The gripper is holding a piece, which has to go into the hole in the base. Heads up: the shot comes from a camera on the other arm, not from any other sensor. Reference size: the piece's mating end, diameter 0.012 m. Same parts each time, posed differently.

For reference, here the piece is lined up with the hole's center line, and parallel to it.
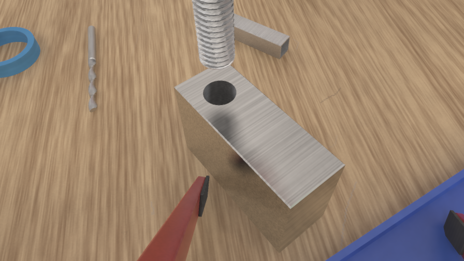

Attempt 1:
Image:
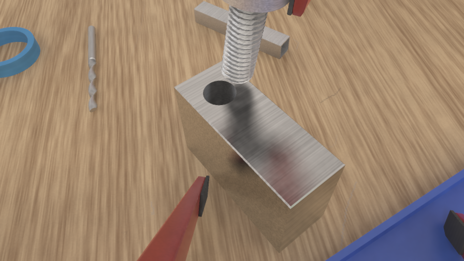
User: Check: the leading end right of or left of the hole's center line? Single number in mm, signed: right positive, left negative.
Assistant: 7
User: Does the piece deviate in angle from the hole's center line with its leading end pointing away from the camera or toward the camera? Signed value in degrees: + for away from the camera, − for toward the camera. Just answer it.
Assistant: 3
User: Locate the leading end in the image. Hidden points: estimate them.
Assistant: [237, 72]
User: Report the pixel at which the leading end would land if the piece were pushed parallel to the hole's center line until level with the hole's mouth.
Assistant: [237, 83]
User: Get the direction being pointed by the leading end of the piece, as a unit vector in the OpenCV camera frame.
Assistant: [-0.12, 0.55, 0.82]

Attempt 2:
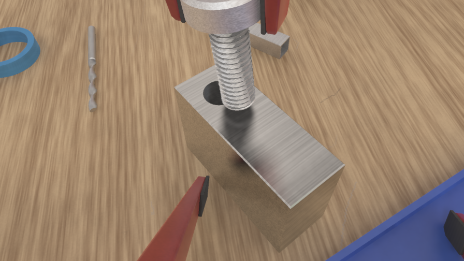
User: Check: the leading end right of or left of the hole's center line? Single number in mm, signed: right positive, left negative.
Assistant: 7
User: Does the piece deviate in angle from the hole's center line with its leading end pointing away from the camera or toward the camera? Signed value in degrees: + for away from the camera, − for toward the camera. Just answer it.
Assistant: -3
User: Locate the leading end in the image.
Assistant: [238, 98]
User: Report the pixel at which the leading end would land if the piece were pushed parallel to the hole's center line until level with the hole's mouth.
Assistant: [238, 105]
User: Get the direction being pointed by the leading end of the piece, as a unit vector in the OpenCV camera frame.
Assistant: [0.11, 0.63, 0.77]

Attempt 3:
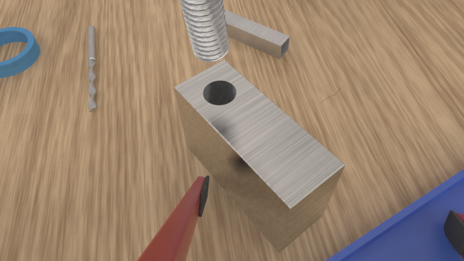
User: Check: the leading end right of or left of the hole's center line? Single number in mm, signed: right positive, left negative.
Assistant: -2
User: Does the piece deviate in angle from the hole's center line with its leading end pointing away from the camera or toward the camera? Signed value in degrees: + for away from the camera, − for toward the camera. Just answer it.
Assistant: 6
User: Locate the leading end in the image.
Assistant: [211, 49]
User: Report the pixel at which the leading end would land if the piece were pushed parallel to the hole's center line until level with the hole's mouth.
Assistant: [215, 93]
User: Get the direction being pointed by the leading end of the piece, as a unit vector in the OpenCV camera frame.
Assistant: [0.08, 0.51, 0.86]

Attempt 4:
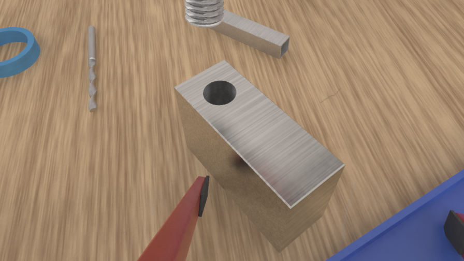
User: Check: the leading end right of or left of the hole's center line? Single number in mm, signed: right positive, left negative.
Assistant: -3
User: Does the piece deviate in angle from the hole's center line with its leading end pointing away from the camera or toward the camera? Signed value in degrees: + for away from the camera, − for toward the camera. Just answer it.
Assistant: -9
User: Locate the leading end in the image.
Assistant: [204, 19]
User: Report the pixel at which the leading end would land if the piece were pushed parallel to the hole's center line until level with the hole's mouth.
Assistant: [211, 85]
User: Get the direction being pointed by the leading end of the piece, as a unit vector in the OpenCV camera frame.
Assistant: [-0.04, 0.71, 0.70]

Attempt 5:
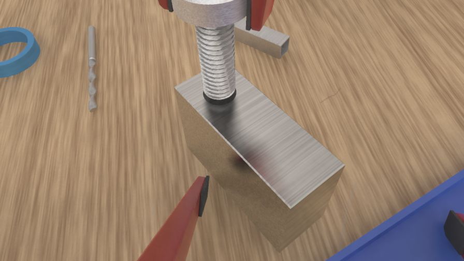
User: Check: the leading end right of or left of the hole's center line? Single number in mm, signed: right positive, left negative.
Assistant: 0
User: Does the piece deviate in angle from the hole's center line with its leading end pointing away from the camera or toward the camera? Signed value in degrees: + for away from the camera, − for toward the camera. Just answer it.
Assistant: 0
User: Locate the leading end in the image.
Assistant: [219, 88]
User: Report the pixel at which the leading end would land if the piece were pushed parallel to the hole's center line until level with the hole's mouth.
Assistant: [219, 92]
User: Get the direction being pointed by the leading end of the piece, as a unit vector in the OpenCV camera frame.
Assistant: [0.02, 0.60, 0.80]

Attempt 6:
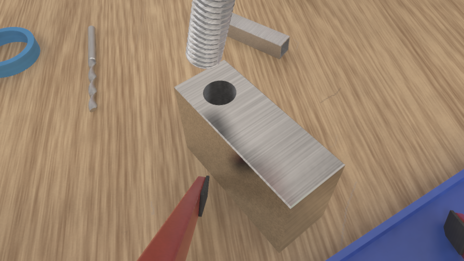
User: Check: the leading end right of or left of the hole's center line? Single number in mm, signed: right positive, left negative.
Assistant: -4
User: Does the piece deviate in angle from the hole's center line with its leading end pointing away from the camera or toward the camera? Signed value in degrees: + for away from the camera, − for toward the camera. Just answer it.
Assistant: 5
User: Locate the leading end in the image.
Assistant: [203, 56]
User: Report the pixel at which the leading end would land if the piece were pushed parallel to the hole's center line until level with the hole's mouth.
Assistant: [207, 92]
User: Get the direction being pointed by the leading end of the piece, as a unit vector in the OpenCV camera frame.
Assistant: [-0.20, 0.53, 0.82]

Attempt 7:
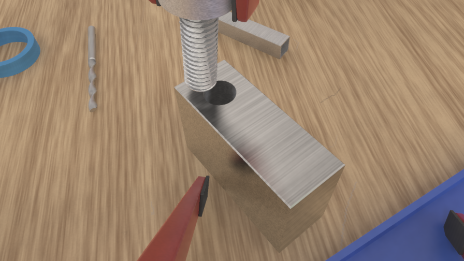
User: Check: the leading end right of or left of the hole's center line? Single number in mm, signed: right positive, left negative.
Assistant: -6
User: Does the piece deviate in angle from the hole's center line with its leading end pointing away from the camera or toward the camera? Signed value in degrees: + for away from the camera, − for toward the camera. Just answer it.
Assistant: 2
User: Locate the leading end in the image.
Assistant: [200, 80]
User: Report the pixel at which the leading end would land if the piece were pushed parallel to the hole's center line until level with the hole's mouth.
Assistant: [201, 87]
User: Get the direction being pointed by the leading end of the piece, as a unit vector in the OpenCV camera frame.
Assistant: [-0.06, 0.57, 0.82]
